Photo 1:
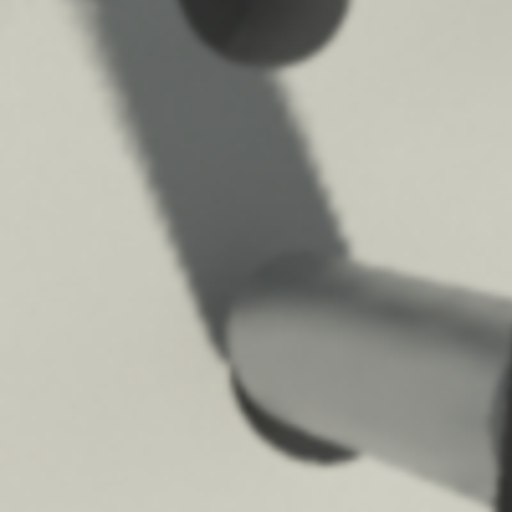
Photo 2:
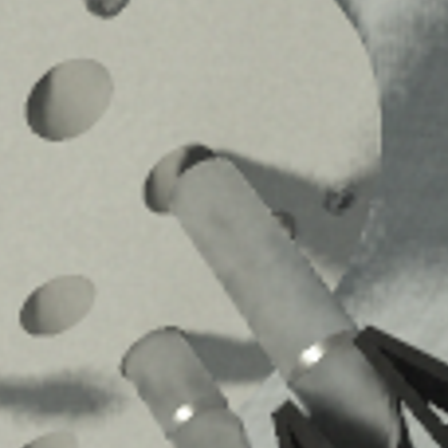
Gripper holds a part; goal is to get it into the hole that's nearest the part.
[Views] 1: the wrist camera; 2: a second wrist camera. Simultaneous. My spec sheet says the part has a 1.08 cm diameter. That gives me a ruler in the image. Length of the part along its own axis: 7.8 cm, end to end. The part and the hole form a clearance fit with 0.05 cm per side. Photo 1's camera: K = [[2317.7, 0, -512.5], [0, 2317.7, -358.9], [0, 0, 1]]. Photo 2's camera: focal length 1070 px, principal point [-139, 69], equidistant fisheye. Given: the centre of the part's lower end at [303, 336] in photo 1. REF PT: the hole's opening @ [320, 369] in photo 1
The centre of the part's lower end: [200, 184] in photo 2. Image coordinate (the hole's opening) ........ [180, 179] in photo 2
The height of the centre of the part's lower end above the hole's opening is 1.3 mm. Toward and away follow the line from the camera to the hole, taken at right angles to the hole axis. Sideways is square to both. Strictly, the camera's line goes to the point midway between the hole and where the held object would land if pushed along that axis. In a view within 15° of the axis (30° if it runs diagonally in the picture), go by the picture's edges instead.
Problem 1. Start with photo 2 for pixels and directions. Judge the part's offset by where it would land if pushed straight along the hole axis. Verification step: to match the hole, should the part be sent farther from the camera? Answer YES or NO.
NO
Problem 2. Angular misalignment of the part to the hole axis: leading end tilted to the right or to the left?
Right
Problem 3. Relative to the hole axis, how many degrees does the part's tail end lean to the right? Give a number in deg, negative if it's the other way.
-3
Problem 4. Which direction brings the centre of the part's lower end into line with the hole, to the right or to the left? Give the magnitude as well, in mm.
Left, 1.6 mm
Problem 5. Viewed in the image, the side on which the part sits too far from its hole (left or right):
Right
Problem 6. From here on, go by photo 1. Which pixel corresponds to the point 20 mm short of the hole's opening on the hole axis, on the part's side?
[454, 422]
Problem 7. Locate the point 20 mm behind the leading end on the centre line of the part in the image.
[455, 386]
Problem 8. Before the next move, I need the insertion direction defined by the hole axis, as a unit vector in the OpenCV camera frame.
[-0.02, 0.16, 0.99]
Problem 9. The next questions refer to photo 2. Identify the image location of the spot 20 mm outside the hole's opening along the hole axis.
[256, 271]
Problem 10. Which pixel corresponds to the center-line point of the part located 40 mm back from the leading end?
[351, 398]
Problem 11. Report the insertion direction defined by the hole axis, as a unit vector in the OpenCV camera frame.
[-0.27, -0.50, 0.82]
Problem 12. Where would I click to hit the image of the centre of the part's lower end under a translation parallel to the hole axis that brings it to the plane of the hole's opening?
[195, 179]
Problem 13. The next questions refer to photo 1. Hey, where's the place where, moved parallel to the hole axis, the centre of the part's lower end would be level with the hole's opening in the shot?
[296, 334]
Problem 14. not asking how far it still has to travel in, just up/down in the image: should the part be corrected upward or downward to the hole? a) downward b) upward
a
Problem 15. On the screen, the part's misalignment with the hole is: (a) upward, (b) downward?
(a) upward
